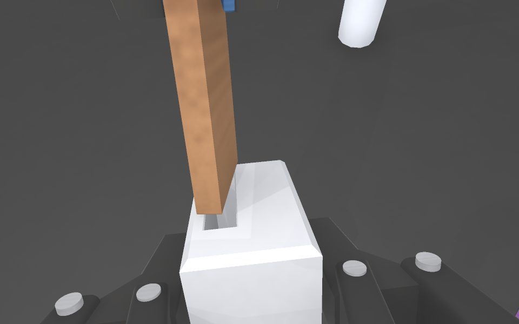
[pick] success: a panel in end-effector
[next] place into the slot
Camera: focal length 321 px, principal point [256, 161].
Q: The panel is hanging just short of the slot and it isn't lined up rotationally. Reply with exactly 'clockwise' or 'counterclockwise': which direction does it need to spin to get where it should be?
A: counterclockwise

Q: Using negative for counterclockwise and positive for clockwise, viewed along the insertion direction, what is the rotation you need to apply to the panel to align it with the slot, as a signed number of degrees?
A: -9°

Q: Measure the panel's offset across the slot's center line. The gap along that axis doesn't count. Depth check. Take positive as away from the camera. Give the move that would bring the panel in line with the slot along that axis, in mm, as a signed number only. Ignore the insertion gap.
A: -2.3

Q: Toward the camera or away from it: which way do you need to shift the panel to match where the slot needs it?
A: Toward
